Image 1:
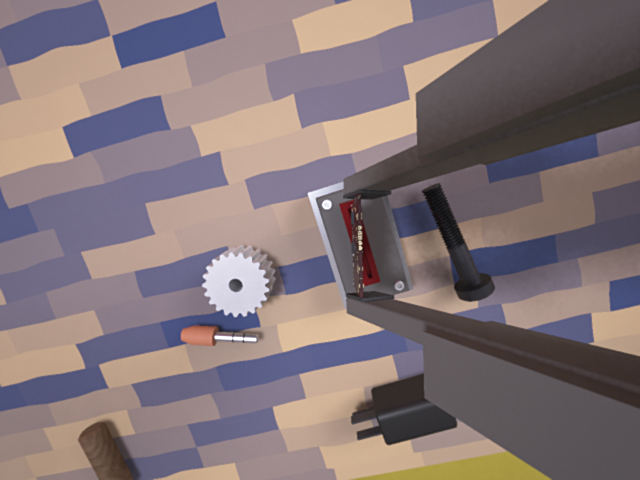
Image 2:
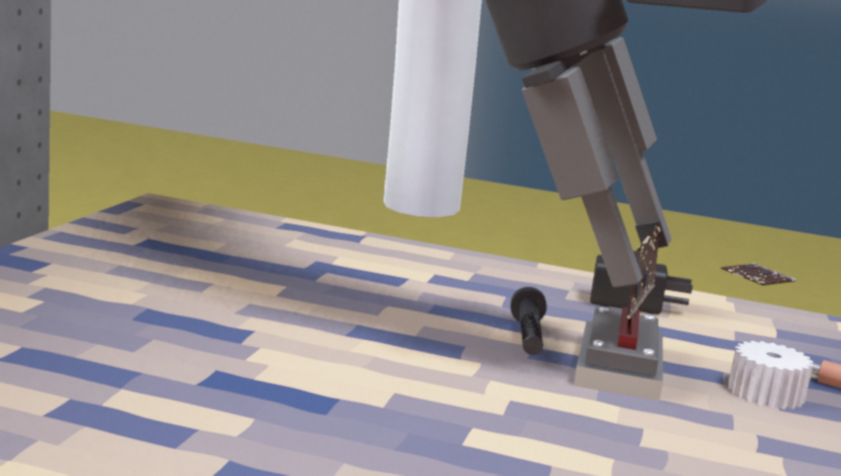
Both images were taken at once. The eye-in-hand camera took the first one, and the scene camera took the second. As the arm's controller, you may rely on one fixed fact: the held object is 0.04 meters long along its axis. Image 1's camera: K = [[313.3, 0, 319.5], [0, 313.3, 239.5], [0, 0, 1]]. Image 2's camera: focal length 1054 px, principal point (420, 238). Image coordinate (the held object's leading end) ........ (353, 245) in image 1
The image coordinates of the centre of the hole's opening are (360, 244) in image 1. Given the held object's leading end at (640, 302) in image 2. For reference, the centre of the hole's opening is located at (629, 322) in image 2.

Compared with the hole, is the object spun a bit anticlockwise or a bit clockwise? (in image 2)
clockwise
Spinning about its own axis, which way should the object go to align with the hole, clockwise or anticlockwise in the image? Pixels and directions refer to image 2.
It should go anticlockwise.
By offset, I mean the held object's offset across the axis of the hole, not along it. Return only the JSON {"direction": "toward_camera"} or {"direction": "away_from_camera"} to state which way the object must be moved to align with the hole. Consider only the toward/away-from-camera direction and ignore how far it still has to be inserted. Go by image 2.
{"direction": "away_from_camera"}
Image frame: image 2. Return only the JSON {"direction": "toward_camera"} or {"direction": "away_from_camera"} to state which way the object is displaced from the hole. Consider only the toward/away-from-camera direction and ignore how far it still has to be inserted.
{"direction": "toward_camera"}
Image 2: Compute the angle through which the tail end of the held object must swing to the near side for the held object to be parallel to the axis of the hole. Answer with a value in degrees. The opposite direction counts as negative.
-11
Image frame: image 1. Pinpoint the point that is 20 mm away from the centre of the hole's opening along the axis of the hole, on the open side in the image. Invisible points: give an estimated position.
(363, 251)
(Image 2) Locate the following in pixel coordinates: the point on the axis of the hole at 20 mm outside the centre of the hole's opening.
(635, 288)
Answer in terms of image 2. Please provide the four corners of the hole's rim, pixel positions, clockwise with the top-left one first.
(629, 310), (632, 310), (630, 334), (627, 334)
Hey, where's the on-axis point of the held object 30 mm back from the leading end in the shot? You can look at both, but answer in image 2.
(646, 253)
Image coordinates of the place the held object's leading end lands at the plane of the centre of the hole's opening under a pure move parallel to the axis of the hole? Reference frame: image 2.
(636, 325)
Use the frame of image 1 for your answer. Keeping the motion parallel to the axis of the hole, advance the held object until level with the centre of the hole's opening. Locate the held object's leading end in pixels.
(352, 240)
